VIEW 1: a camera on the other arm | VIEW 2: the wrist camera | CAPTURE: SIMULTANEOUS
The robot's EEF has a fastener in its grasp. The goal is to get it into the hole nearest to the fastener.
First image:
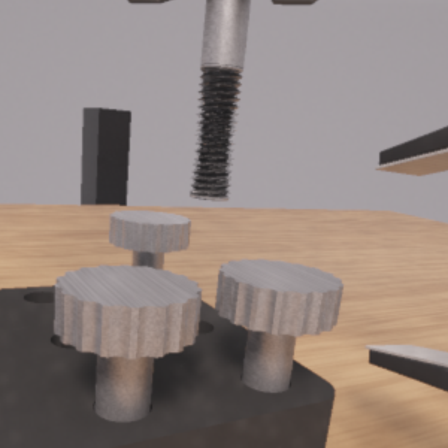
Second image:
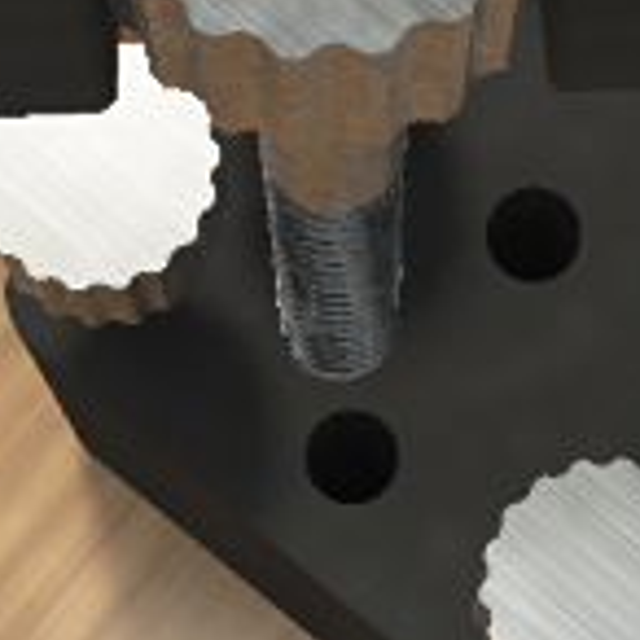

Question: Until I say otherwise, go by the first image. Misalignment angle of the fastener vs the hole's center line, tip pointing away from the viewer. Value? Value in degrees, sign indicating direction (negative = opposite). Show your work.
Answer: If it were straight, the fastener would be seen about 83° from end-on
It's seen about 84° from end-on
Its top leans 84 - 83 = 1° away from the viewer, so its tip points toward the viewer
Final answer: -1
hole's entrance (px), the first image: [194, 326]
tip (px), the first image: [209, 198]
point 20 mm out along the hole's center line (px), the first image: [201, 250]
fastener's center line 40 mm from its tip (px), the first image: [227, 13]
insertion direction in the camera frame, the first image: [-0.09, 0.96, 0.28]
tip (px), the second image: [339, 326]
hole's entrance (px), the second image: [351, 457]
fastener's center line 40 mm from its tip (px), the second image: [329, 29]
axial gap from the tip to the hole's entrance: 33.0 mm
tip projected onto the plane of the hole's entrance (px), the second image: [344, 457]
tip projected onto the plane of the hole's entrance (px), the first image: [197, 326]
